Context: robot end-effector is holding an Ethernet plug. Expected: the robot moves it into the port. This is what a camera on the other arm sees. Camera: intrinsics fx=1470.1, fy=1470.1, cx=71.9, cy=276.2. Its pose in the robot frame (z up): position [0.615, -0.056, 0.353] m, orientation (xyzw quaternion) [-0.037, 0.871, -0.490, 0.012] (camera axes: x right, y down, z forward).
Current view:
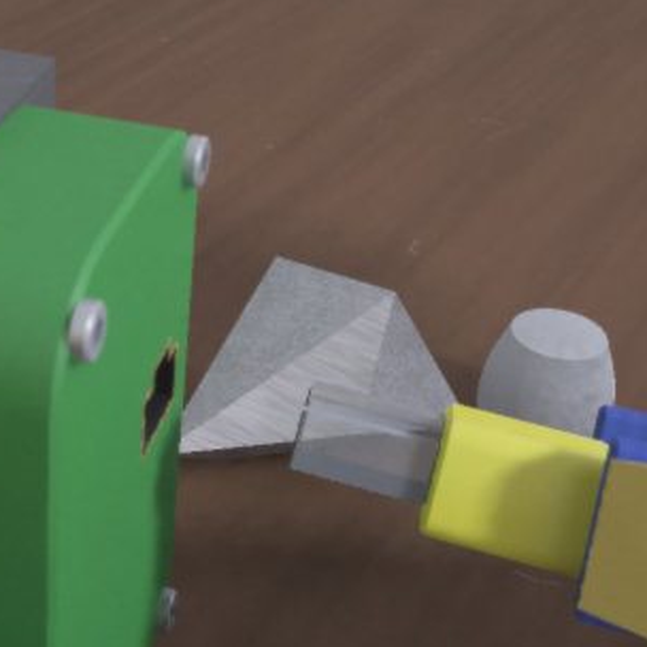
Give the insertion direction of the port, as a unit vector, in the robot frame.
[0.96, -0.26, 0.00]
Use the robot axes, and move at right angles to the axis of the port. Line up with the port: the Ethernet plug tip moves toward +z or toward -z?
+z
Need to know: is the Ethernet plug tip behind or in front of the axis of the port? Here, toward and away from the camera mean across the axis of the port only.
behind
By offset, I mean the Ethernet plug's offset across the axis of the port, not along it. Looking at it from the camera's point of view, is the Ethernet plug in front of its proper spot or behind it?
behind
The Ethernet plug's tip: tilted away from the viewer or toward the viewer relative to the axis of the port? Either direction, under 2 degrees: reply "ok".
toward
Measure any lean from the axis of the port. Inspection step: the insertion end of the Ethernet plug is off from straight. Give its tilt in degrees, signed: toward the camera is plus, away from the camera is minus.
3.2°
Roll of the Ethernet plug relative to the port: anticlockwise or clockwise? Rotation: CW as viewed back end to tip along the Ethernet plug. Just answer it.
clockwise
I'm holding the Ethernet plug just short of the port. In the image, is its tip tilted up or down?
Up
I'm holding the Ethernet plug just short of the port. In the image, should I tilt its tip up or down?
Down
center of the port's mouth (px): (159, 400)
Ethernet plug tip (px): (300, 429)
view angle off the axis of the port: 78.0 degrees
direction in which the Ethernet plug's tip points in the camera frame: [-0.94, -0.24, 0.23]
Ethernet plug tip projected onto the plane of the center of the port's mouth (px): (164, 399)
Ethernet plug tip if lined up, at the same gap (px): (297, 430)
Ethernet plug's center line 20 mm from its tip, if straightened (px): (481, 469)
